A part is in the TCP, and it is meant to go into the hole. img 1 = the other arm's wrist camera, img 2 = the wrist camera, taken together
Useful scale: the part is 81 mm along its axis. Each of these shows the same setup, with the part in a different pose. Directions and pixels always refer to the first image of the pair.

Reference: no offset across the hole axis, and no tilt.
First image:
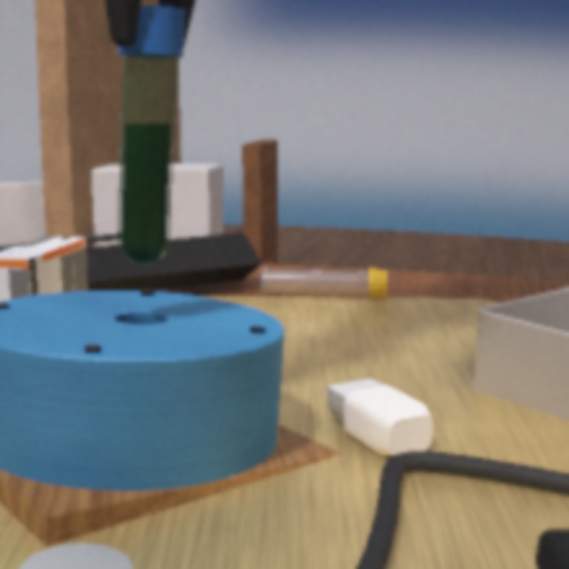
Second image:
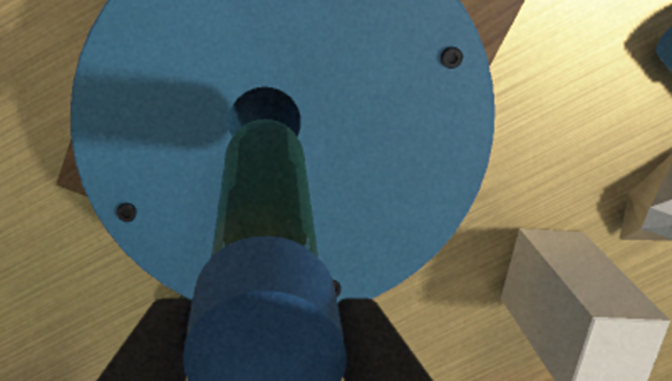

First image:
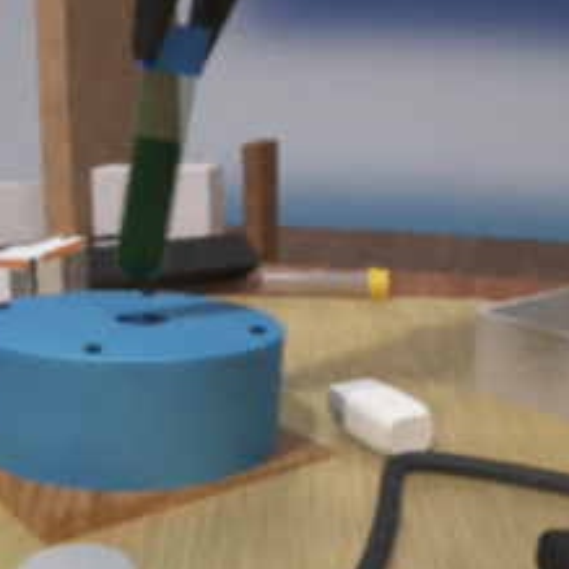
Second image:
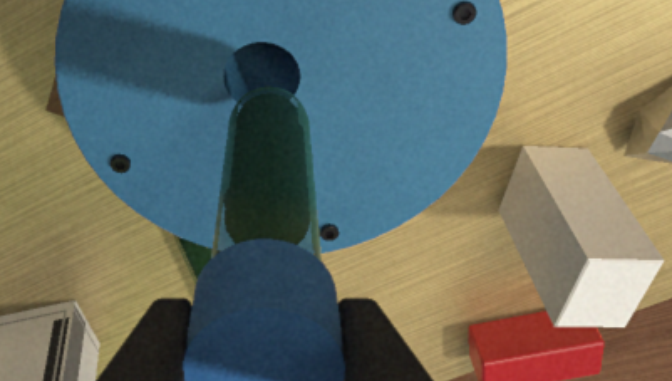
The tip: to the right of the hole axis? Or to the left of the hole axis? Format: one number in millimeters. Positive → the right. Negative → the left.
-1.8
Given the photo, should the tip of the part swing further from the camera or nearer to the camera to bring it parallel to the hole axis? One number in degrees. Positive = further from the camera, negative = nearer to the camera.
-4
